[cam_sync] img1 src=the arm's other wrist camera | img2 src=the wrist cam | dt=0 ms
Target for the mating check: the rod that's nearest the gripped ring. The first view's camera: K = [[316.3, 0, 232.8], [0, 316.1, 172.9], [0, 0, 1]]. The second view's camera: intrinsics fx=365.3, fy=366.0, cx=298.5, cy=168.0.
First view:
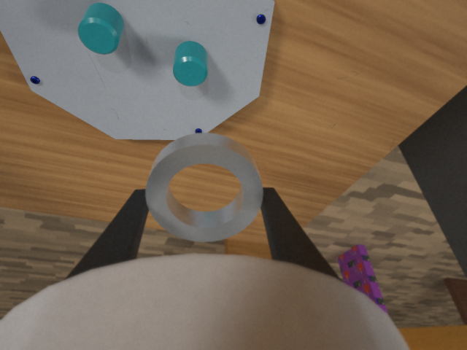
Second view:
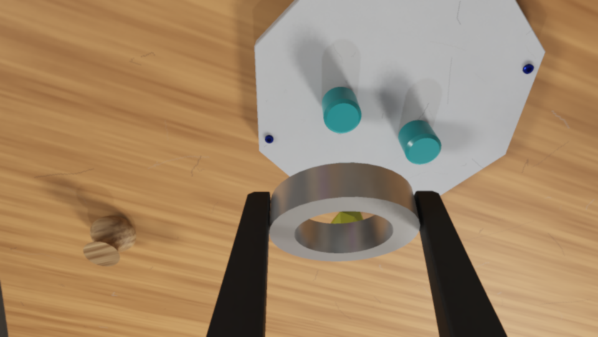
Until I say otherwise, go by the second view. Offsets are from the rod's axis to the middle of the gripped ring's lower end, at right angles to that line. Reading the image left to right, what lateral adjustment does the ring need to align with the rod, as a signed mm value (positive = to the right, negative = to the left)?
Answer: +6.5 mm
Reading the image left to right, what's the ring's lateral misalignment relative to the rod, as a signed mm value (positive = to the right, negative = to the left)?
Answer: -6.5 mm
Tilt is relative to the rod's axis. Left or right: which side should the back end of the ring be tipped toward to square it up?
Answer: Right
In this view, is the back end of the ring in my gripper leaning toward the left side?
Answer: Yes
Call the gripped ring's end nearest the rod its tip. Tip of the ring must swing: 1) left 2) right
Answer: 1
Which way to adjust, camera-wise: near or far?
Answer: Far.
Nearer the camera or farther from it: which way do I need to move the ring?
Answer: Farther from it.
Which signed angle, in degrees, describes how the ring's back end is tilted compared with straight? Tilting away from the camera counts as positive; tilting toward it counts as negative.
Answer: +21°
